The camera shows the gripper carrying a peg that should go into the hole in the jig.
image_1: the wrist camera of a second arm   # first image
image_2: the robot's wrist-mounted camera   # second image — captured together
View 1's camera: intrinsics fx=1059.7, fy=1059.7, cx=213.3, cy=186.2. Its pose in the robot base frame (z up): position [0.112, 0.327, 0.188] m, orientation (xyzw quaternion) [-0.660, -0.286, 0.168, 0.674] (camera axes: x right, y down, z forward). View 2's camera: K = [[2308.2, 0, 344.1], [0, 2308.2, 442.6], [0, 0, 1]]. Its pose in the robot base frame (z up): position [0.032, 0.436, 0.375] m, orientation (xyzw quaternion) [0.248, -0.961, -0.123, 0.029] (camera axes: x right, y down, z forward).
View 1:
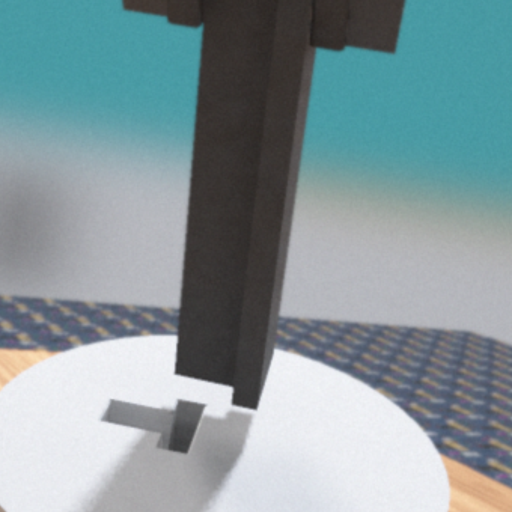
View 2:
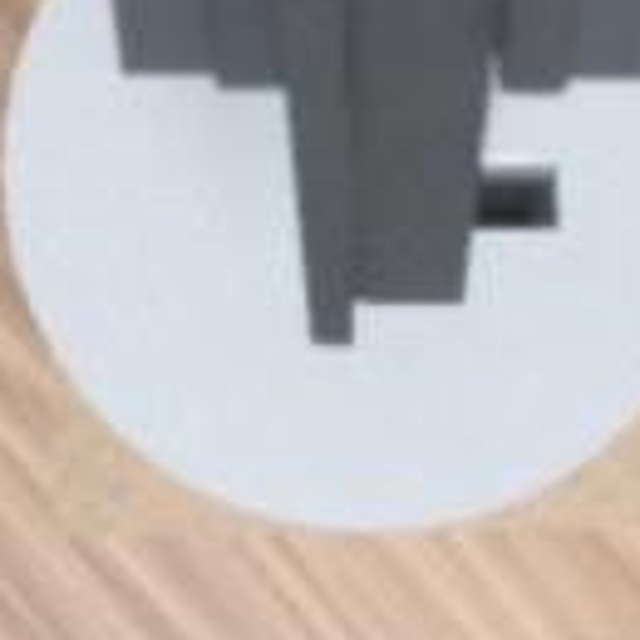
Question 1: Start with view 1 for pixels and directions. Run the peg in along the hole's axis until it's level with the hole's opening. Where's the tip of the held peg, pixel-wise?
(217, 405)
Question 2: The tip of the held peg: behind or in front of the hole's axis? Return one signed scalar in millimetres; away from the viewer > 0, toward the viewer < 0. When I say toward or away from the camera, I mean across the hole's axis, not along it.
7.0
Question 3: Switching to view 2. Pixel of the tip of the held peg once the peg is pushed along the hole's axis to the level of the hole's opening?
(387, 279)
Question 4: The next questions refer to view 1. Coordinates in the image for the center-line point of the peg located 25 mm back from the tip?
(235, 246)
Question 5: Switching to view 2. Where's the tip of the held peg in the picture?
(388, 273)
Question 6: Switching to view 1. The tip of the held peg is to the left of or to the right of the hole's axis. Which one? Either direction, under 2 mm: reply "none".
right
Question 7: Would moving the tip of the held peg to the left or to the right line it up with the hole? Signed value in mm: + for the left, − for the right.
10.7
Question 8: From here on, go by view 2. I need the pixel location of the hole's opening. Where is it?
(481, 194)
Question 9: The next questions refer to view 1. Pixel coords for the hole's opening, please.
(150, 418)
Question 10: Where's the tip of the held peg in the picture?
(221, 372)
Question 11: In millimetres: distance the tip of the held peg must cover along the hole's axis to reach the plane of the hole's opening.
6.2 mm
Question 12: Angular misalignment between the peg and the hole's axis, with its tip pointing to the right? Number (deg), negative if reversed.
1.5
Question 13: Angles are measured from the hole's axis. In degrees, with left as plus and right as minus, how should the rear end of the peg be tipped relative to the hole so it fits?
-1.5°
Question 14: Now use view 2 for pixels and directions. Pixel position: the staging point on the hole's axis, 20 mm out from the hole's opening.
(492, 164)
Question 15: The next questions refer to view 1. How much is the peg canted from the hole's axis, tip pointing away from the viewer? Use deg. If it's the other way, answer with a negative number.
11.3
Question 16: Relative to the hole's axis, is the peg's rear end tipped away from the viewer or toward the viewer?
toward
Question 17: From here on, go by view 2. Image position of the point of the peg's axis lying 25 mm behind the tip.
(389, 186)
